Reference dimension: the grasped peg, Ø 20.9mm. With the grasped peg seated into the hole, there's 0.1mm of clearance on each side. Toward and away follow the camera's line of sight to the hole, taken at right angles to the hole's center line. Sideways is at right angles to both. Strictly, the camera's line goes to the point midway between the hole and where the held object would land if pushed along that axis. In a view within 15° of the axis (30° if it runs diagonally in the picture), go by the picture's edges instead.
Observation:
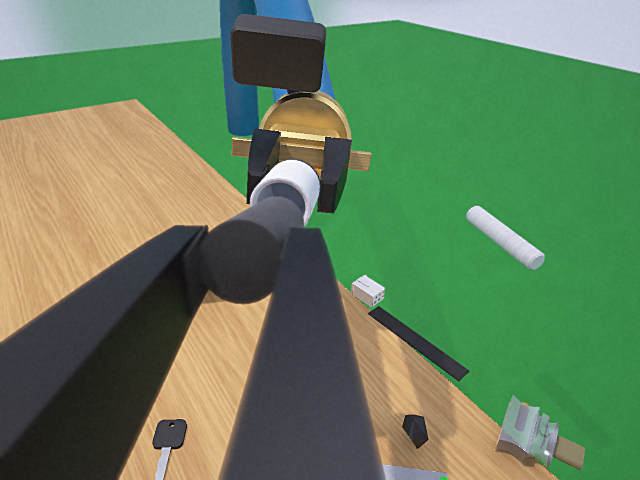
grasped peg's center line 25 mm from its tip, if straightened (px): [261, 249]
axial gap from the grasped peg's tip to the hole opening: 1.75 cm
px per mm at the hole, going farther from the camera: 2.2
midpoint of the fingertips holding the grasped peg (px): [249, 253]
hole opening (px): [280, 207]
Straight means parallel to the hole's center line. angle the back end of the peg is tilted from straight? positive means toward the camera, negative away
+12°
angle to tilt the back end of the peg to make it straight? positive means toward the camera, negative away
-12°
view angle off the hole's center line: 22 deg
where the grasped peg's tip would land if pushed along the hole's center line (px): [285, 209]
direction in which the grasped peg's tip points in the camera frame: [0.04, -0.18, 0.98]
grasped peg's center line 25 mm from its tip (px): [266, 234]
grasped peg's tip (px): [277, 223]
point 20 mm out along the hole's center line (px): [269, 224]
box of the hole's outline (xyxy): [255, 183, 304, 231]
